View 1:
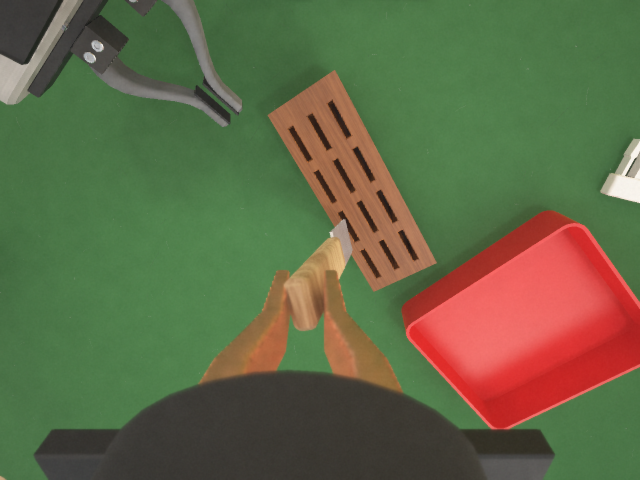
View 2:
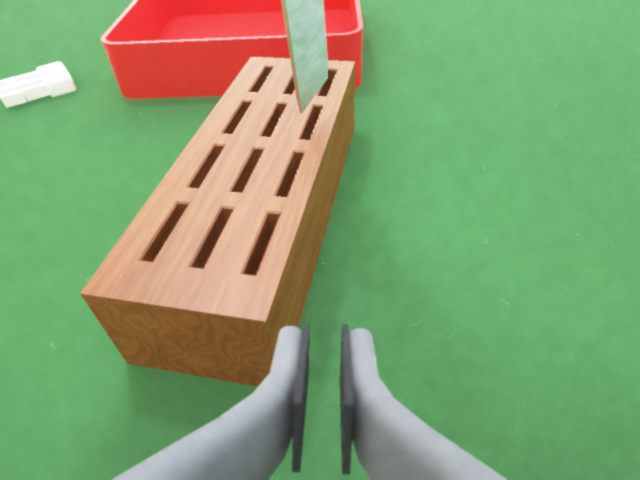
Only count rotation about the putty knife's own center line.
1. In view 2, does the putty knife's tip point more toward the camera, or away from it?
Away
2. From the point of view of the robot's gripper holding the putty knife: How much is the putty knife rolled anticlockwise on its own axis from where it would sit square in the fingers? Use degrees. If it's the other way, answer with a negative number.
14
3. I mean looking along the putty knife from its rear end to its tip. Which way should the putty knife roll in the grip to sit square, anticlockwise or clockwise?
Clockwise
